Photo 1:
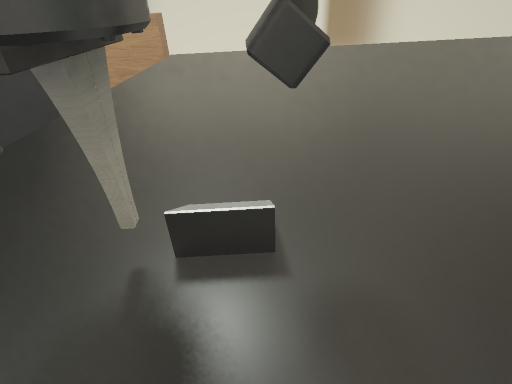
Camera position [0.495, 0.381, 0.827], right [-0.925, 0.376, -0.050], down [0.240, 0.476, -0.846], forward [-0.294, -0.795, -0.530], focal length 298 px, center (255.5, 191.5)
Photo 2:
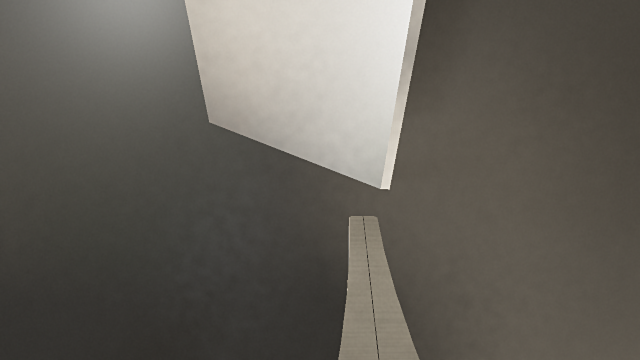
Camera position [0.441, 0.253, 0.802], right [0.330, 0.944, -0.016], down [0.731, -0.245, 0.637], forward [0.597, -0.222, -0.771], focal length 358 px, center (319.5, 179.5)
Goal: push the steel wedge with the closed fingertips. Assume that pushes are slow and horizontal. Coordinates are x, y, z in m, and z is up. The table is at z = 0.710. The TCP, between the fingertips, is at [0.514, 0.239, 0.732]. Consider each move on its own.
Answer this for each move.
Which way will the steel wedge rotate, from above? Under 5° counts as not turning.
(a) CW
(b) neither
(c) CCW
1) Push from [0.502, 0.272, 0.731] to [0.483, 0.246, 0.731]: a
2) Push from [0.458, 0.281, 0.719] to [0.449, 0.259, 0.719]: c
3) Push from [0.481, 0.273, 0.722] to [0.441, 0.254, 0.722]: c
